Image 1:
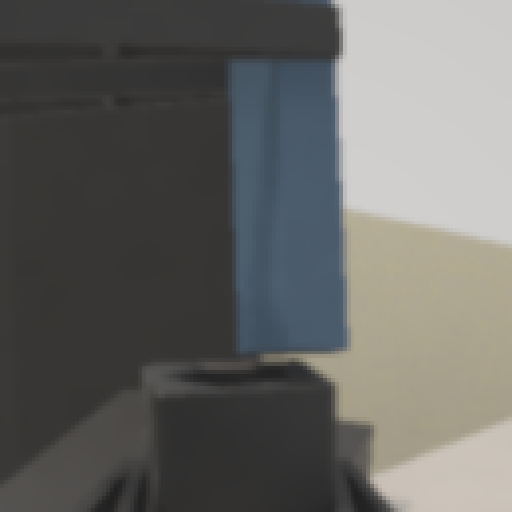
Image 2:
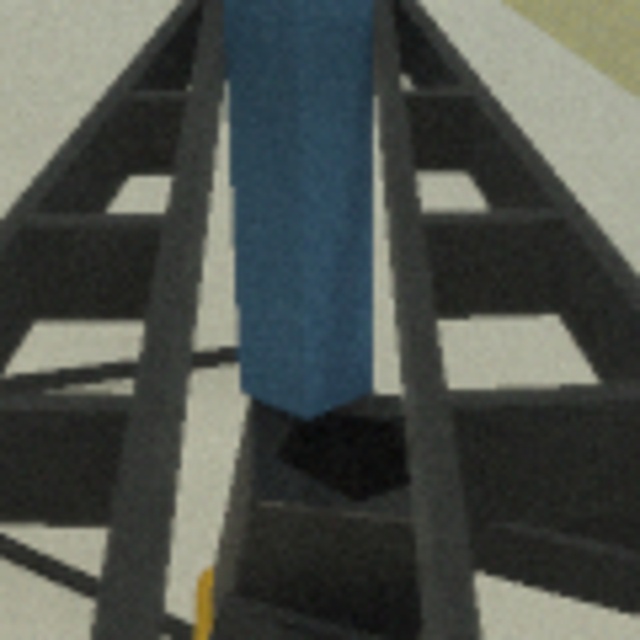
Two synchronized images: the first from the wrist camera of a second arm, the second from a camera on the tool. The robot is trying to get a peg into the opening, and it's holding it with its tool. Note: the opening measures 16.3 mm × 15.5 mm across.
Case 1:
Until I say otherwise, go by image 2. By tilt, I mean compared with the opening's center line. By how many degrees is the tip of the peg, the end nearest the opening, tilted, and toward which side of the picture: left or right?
12° to the right
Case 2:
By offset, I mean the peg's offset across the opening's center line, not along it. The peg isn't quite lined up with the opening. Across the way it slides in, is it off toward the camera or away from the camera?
away
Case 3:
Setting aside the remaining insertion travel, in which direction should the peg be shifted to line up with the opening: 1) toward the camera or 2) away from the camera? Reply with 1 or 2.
1
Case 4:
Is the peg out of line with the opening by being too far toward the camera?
No
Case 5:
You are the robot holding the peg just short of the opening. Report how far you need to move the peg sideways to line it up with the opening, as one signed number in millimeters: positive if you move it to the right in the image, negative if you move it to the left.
+6 mm
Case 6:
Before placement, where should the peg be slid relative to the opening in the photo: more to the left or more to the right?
It should be slid more to the right.
